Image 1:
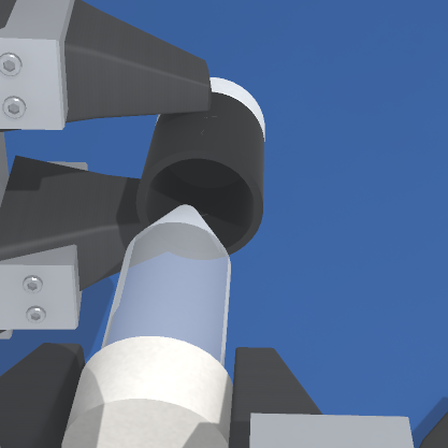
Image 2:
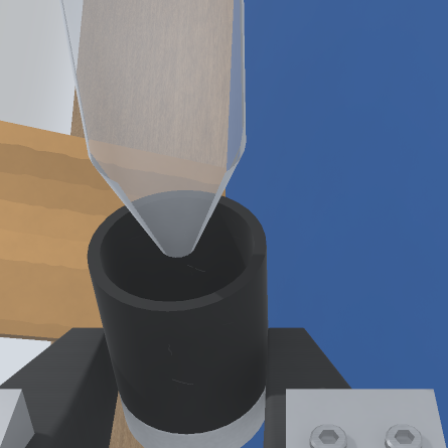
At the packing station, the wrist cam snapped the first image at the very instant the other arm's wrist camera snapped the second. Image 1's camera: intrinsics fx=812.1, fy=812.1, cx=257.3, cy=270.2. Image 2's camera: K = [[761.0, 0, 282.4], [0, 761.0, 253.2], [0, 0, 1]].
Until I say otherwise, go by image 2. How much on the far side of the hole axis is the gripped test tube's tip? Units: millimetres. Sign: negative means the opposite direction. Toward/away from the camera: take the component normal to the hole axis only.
-3
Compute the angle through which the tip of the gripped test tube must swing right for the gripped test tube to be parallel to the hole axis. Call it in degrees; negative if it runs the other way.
1
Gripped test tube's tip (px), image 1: (186, 215)
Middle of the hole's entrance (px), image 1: (199, 207)
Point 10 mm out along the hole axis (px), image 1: (195, 235)
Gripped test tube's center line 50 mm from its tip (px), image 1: (156, 400)
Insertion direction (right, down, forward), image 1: [0.01, -0.58, 0.82]
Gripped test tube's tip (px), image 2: (177, 245)
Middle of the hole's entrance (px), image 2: (177, 245)
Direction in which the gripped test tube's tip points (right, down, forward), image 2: [-0.02, 0.73, 0.68]
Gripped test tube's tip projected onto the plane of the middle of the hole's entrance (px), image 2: (179, 257)
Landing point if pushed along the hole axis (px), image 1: (187, 209)
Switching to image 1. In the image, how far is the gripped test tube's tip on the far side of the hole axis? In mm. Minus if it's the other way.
1
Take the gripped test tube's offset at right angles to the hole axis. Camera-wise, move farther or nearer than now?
Nearer
